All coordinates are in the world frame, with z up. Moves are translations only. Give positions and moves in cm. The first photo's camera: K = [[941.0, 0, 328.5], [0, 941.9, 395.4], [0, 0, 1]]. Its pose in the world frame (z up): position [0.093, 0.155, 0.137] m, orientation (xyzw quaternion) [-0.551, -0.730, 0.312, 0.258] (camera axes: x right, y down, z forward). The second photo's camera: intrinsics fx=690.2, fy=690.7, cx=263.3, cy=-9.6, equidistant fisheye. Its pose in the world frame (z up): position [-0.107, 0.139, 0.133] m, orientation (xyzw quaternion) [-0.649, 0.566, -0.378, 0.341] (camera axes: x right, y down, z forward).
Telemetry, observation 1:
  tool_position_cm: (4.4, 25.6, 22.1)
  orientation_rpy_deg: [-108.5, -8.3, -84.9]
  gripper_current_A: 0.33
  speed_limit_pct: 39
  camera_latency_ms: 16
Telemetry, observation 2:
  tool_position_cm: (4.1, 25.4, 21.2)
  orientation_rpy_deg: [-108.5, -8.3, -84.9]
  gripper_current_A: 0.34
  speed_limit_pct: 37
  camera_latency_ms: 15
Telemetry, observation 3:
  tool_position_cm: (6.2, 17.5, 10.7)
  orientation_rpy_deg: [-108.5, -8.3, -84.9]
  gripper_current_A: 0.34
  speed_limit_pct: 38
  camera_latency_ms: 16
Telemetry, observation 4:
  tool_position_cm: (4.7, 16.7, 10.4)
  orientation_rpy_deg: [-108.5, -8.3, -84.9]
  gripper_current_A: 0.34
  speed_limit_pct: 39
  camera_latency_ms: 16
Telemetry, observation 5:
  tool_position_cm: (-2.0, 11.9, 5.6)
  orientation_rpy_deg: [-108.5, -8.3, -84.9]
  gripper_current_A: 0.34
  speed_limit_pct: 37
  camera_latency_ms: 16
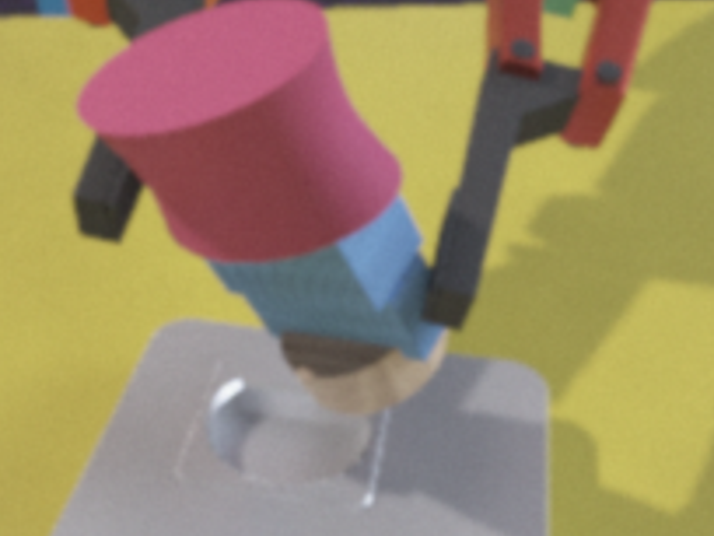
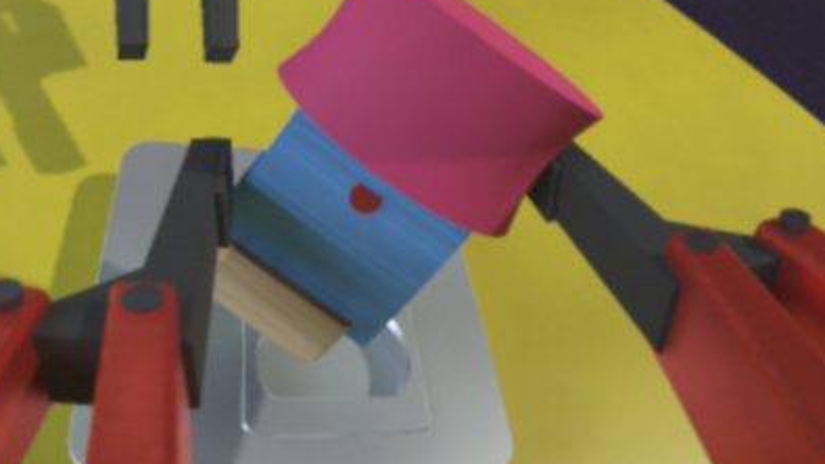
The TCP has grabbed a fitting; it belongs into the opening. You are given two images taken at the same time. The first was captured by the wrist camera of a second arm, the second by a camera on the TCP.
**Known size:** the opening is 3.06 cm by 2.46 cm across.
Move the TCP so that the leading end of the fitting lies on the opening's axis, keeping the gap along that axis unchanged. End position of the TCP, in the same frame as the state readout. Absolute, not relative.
(-1.8, 10.4, 5.6)
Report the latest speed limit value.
37%
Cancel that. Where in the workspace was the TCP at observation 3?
(6.2, 17.5, 10.7)
